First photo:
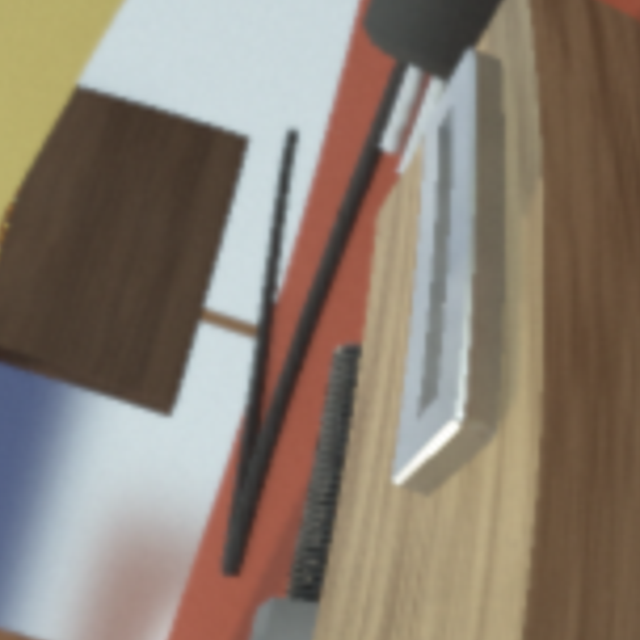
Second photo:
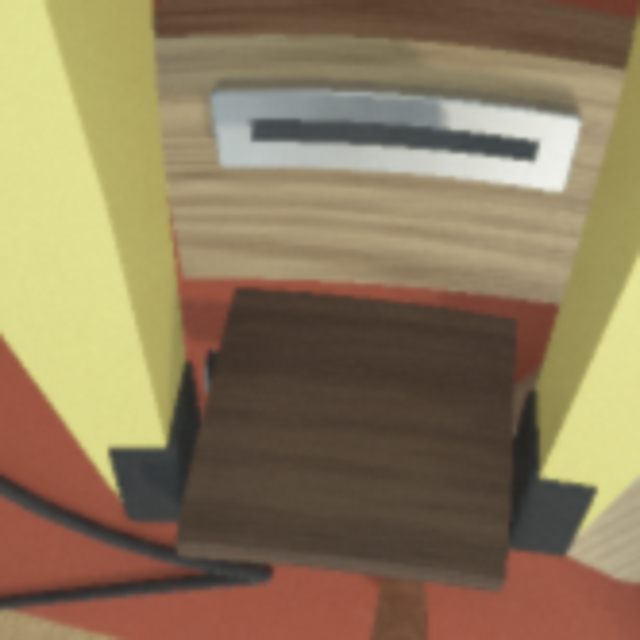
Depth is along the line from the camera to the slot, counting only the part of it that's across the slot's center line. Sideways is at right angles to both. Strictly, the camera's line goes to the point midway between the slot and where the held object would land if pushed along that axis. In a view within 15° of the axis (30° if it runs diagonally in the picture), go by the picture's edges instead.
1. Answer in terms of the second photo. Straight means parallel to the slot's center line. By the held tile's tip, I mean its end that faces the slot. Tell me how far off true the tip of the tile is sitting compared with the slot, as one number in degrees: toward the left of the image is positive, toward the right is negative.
-2°

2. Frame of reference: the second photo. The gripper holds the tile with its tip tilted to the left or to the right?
The tip is tilted to the right.

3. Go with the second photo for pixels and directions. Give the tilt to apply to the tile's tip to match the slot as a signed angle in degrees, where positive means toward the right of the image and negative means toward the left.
-2°

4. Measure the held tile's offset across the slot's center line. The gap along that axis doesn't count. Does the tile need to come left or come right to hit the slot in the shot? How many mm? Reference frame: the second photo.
Right, 0.8 mm

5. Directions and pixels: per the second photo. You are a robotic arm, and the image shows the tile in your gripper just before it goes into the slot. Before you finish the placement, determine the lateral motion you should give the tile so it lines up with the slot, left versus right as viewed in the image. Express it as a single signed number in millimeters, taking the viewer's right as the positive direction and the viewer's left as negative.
+0.8 mm

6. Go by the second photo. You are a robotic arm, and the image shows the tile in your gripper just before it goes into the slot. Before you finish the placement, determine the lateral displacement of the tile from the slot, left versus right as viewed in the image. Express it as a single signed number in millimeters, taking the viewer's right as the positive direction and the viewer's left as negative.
-0.8 mm

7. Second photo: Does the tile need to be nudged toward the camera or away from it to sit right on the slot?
Toward it

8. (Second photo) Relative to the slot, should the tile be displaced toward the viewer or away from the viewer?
Toward the viewer
